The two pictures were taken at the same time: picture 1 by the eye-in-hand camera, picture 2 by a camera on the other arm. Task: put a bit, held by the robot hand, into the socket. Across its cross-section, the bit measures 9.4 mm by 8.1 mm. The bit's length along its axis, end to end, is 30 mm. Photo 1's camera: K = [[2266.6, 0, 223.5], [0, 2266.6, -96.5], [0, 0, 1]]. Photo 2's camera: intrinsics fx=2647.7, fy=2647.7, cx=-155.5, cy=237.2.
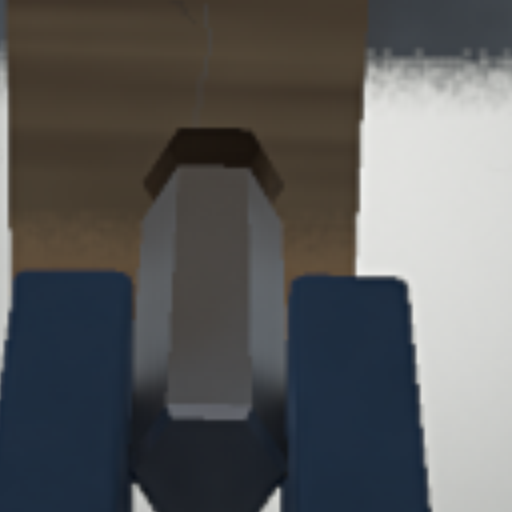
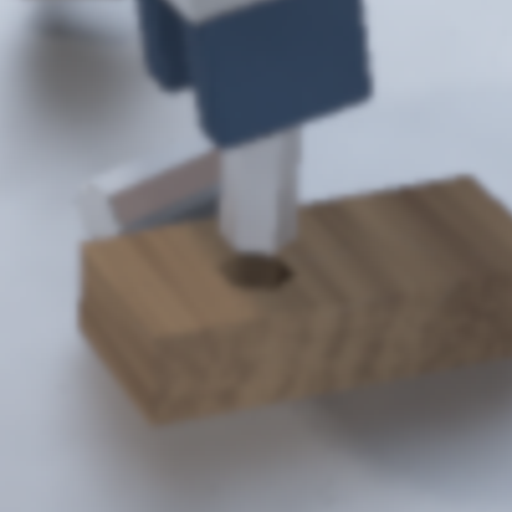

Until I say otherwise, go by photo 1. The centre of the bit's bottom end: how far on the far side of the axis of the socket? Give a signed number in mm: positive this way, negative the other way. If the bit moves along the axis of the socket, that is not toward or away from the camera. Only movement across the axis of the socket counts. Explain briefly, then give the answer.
Photo 1: leading end at (212, 216), socket at (213, 184)
Photo 2: leading end at (257, 239), socket at (256, 271)
Let g be the gap along the axis, d the offset away from photo 1's camera, and s the offset to the right in photo 1
s ≈ -0.1 mm
In photo 1 it looks 2.2 mm out along the axis: 0.45 g + 0.89 d = 2.2
In photo 2 it looks 4.1 mm out along the axis: 0.87 g - 0.23 d - 0.45 s = 4.1
Solving: g = 4.7 mm, d = 0.1 mm
Answer: 0.1
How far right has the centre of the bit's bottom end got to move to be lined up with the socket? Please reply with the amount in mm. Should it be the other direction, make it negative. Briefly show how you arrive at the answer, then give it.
Leading end at (212, 216), socket at (213, 184)
Gap along the axis ≈ 4.7 mm
Pushed straight in, it lands at (212, 185)
Its miss has a component of 0.9 px left
Scale that way ≈ 14.26 px/mm
Offset = 0.9 / 14.26 = 0.1 mm
Answer: 0.1
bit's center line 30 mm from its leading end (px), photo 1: (207, 469)
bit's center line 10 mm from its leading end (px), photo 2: (261, 168)
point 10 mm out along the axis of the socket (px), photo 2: (260, 202)
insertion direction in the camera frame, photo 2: [0.02, 0.87, 0.49]
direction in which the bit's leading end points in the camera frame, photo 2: [0.02, 0.87, 0.49]
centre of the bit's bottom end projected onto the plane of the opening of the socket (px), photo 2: (255, 271)
